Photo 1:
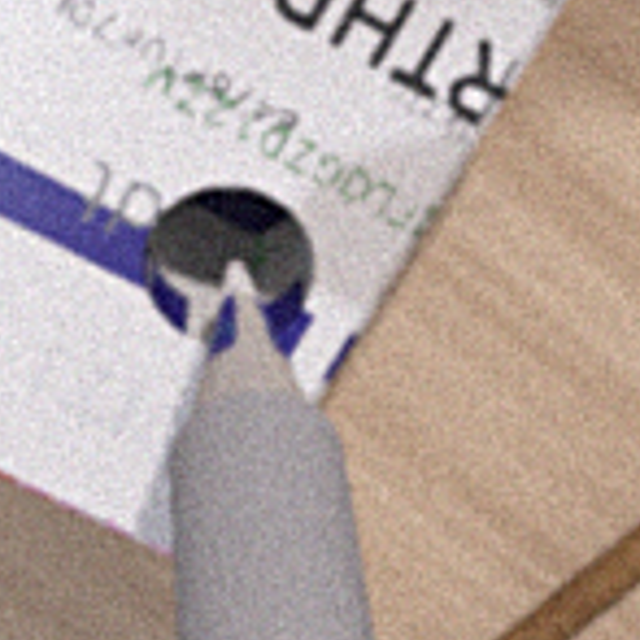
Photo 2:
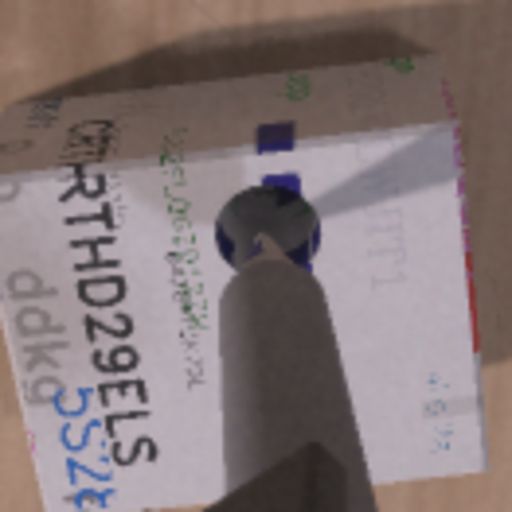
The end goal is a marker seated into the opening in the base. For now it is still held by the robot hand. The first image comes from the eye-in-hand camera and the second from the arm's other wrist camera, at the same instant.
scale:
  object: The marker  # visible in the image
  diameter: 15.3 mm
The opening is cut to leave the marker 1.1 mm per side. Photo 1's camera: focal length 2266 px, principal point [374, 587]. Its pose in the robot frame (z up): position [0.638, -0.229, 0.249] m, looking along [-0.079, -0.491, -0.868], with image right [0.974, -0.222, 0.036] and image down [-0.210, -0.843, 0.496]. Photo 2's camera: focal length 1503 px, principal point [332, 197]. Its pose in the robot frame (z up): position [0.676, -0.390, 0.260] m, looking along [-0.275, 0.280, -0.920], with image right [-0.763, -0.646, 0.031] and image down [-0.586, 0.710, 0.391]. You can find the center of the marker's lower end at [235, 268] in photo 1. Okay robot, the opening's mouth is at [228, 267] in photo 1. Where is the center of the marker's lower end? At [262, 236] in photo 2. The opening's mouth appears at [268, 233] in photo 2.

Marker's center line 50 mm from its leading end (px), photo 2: [278, 349]
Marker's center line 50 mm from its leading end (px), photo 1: [267, 562]
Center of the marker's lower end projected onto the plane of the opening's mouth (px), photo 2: [262, 232]
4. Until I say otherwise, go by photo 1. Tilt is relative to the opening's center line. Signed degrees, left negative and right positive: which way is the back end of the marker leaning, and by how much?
+4°
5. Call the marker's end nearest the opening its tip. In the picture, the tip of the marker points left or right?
left
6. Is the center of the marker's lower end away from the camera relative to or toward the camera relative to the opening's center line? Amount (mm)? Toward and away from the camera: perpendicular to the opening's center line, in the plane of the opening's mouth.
Toward, 0.6 mm
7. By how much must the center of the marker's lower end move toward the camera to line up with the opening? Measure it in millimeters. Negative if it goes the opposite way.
-0.6
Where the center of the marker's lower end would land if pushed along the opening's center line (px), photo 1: [235, 262]
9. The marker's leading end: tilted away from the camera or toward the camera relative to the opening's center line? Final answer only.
Toward
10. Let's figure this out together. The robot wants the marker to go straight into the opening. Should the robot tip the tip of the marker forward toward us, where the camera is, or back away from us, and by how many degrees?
Back away from us, 6 degrees.
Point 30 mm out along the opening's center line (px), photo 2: [266, 318]
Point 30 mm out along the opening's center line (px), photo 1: [222, 394]
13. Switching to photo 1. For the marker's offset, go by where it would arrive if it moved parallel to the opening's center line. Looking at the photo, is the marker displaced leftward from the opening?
No
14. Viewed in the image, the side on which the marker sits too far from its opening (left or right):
Right
